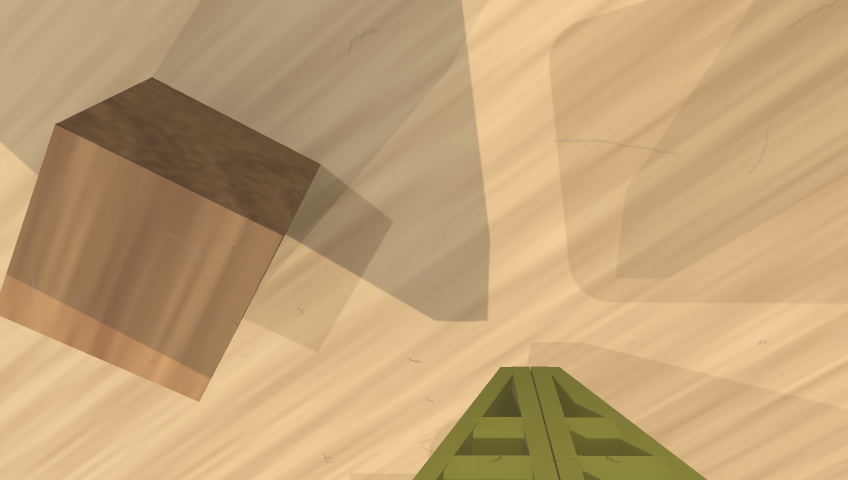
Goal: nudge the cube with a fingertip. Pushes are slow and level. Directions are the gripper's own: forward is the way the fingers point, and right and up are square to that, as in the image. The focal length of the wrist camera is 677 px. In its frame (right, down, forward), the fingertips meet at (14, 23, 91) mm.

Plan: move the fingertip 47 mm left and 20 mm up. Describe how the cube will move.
It slides, and turns clockwise by about 25° (seen from above).

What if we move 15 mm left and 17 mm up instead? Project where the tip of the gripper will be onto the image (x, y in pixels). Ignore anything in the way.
(414, 295)

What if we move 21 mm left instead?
(373, 407)
